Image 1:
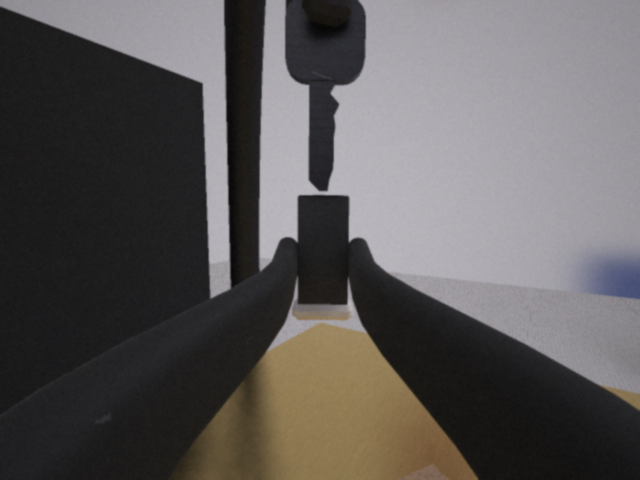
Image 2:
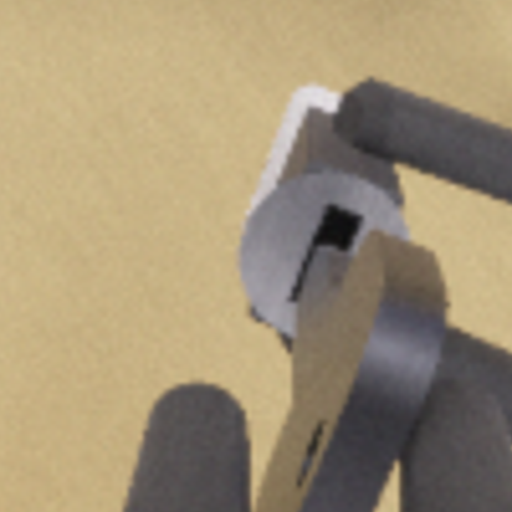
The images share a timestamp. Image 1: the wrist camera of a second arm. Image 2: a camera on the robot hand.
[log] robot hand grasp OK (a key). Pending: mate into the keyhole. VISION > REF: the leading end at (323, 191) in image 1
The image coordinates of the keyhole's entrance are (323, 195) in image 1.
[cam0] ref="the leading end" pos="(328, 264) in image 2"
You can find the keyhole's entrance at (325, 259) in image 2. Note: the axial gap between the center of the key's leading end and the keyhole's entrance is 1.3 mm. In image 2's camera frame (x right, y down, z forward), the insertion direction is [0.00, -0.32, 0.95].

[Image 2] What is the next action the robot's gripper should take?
It's lined up and straight, so guide it straight in.

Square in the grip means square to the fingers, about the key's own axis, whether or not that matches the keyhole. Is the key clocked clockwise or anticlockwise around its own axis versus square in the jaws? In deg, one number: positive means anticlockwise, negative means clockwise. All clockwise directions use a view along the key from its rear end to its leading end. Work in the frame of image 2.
-22

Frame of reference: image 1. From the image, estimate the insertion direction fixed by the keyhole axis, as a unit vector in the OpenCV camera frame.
[-0.01, 1.00, 0.10]

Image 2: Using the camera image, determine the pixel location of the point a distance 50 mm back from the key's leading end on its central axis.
(343, 486)

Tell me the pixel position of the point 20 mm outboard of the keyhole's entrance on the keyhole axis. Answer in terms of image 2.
(329, 325)

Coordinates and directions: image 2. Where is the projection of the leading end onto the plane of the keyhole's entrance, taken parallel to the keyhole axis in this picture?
(328, 260)

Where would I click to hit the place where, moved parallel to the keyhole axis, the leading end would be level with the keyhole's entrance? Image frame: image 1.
(323, 195)

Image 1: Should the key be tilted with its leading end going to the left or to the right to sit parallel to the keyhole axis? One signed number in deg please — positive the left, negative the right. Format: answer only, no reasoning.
0
